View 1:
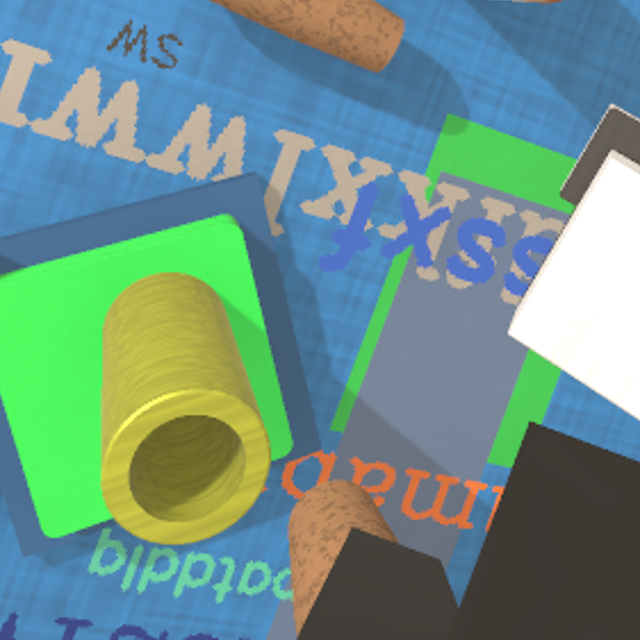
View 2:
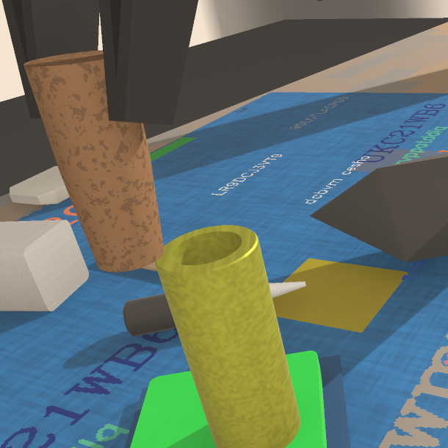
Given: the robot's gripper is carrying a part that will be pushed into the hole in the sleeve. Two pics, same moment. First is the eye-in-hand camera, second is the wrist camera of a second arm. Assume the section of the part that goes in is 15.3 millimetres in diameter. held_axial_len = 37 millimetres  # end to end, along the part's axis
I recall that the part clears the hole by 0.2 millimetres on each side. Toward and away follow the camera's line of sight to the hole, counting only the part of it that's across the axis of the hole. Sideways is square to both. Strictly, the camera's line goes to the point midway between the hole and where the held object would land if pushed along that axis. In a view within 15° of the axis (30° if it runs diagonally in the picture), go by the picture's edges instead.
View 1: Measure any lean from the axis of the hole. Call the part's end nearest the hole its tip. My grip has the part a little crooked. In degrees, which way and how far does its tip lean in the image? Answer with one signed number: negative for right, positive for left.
-3°
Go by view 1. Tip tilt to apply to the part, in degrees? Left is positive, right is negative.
+3°
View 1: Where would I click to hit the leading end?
[332, 522]
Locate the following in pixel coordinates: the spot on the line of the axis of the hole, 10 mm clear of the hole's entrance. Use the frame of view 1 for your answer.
[194, 506]
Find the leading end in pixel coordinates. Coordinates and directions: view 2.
[131, 257]
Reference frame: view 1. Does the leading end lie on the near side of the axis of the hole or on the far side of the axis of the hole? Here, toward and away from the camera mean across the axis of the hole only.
far side
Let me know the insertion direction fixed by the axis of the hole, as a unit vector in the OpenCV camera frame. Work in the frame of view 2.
[0.12, 0.87, 0.48]
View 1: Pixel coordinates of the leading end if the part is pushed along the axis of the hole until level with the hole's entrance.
[320, 491]
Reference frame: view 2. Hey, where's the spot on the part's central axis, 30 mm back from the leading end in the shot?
[88, 100]
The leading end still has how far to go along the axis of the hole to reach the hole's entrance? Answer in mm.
8 mm
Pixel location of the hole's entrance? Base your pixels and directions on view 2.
[206, 247]
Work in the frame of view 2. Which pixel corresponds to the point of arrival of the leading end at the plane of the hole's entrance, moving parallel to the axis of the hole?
[144, 293]
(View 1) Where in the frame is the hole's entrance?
[188, 468]
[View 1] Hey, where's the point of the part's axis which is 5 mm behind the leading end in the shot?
[338, 542]
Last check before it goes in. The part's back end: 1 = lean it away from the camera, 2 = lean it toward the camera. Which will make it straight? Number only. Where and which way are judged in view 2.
2
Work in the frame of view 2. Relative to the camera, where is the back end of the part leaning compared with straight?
Away from the camera
